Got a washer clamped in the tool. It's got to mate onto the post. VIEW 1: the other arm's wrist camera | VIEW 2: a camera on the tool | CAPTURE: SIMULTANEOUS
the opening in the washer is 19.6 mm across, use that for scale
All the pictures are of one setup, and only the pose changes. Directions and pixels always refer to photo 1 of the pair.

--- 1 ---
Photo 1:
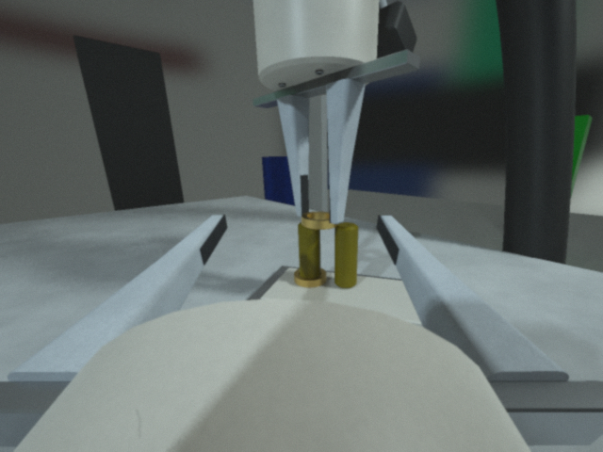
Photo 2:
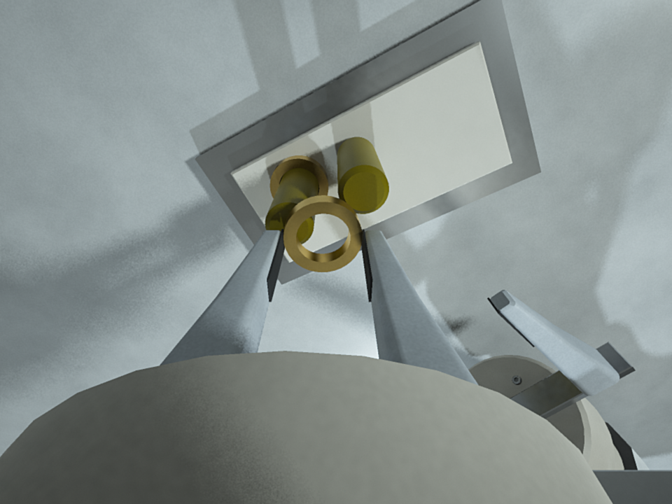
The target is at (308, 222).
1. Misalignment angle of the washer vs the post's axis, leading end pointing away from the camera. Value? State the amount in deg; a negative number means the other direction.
+3
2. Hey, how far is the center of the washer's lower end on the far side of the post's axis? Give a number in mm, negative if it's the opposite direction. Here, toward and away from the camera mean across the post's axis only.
-9.5
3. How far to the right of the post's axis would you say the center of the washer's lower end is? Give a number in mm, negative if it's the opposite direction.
+8.5
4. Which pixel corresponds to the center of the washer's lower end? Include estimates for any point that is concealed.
(319, 224)
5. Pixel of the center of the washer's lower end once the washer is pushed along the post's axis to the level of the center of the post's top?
(319, 225)
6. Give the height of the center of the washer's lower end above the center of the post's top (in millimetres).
1.0 mm

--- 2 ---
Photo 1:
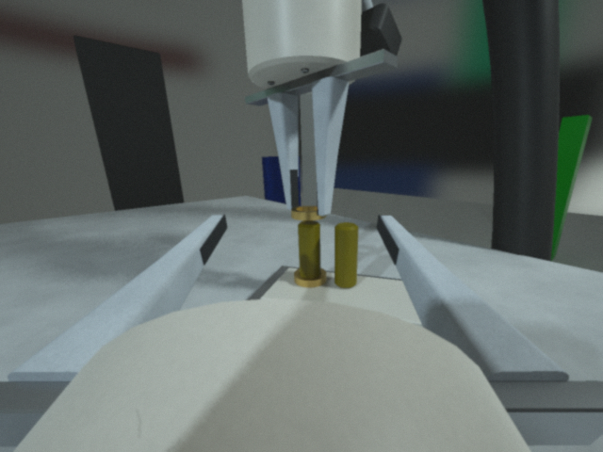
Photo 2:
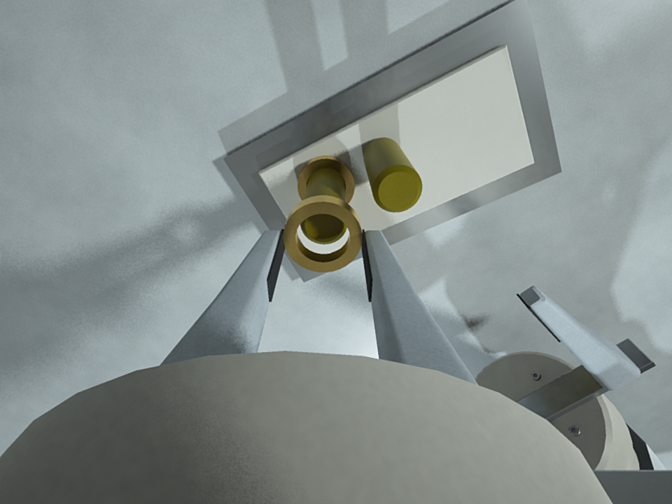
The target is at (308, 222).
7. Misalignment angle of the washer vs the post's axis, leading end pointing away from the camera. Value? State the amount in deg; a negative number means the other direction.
0
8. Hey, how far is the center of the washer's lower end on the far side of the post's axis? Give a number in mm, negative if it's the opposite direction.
0.0
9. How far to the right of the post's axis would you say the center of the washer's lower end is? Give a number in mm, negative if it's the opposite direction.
0.0
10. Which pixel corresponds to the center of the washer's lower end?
(308, 216)
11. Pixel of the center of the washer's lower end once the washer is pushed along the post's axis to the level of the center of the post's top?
(308, 222)
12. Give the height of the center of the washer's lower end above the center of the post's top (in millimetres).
4.9 mm

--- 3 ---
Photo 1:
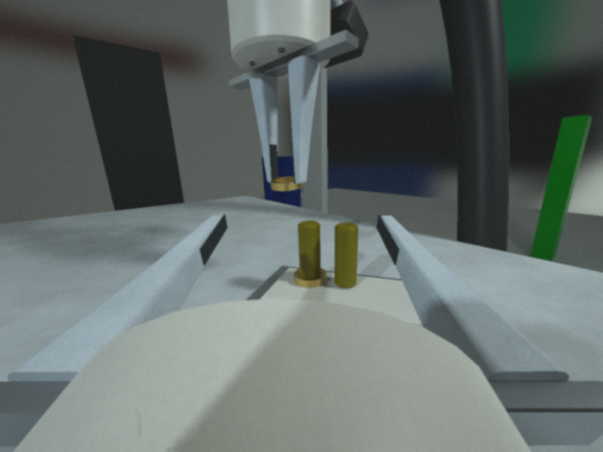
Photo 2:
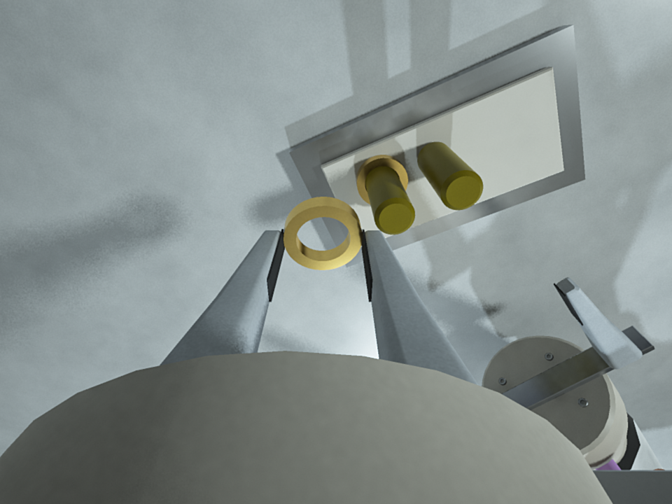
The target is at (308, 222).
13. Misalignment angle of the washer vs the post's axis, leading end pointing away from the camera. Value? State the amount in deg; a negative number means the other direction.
+7
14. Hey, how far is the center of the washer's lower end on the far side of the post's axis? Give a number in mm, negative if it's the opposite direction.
+28.3
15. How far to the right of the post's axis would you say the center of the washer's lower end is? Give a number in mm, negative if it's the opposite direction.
-17.3
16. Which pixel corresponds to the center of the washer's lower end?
(287, 187)
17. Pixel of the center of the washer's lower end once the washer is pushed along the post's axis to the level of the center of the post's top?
(288, 215)
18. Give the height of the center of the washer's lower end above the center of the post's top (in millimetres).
26.3 mm

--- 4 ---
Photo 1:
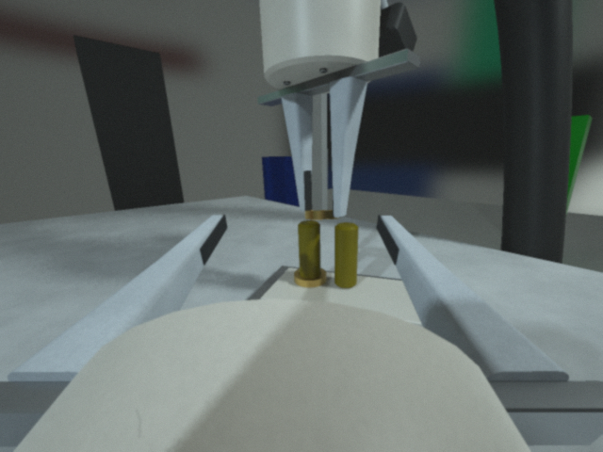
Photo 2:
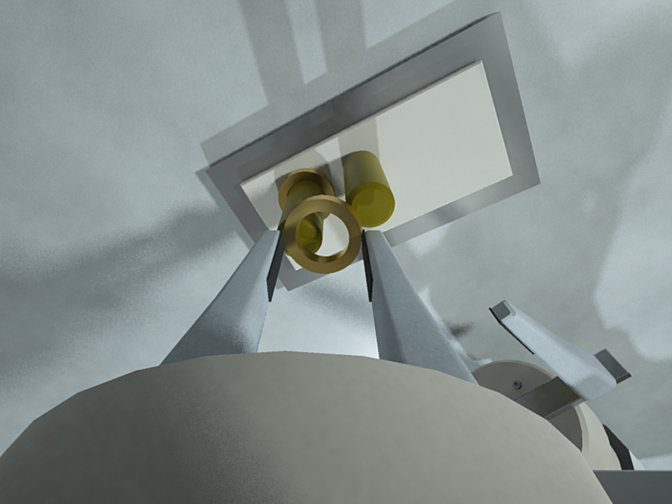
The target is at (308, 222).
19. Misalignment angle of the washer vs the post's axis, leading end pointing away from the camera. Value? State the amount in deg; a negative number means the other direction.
-10
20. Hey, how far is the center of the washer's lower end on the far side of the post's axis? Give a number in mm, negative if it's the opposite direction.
-3.2
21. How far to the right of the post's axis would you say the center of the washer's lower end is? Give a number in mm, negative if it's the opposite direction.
+11.3
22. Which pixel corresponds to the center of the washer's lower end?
(322, 218)
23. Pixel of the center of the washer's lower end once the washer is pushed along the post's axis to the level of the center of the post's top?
(322, 223)
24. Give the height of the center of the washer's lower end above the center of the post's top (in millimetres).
3.8 mm

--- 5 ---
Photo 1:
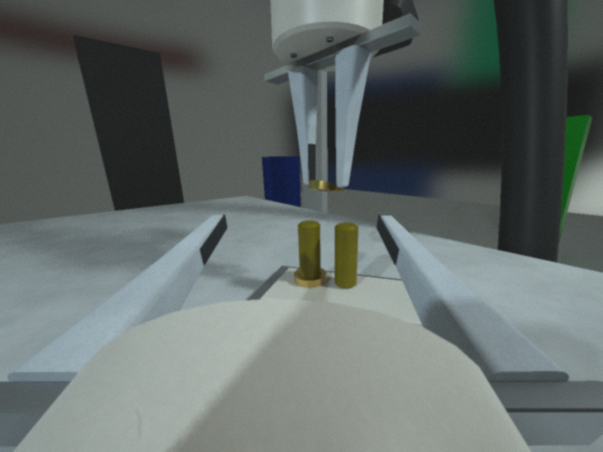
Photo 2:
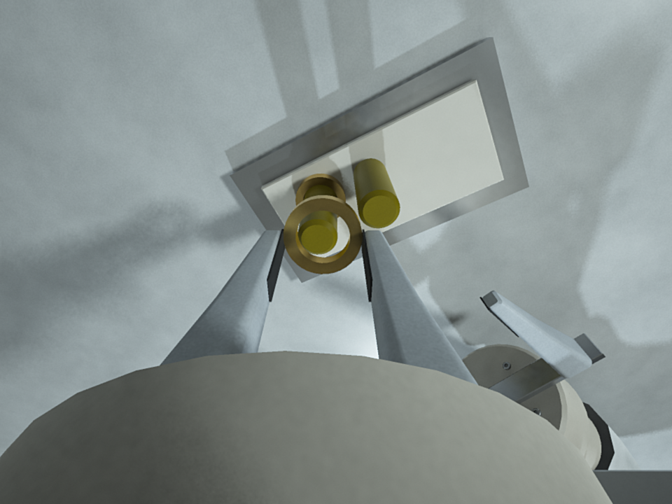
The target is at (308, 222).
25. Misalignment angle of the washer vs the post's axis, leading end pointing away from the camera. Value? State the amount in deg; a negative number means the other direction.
-9
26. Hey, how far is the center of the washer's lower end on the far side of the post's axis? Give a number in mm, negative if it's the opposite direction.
+9.2
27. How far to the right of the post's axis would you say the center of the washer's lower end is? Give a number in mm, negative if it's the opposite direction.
+13.7
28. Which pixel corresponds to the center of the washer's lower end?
(325, 190)
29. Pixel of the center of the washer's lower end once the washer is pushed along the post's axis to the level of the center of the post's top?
(325, 219)
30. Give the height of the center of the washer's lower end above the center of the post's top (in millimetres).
24.6 mm

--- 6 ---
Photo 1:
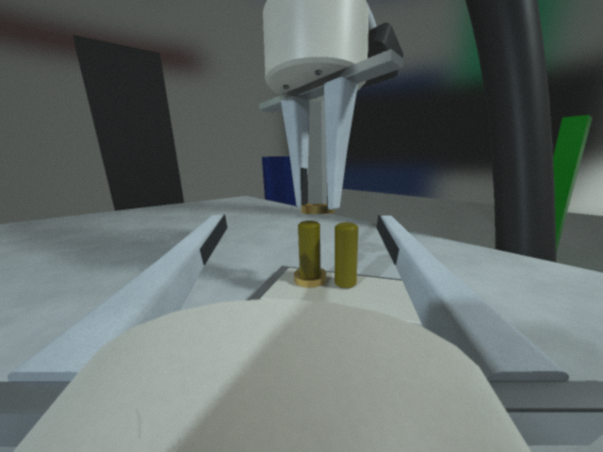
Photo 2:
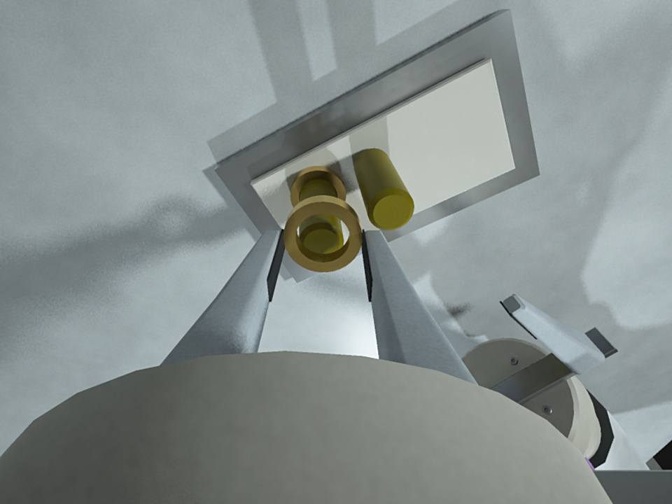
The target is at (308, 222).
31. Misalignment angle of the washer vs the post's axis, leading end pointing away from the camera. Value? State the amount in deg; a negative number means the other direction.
-6
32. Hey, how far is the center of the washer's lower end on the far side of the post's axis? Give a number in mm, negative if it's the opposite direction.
+7.0
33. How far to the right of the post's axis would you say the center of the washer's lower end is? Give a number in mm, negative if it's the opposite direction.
+7.6
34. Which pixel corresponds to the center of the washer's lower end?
(317, 212)
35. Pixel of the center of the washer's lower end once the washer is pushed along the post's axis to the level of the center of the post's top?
(318, 220)
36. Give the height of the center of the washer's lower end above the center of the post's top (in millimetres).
6.7 mm
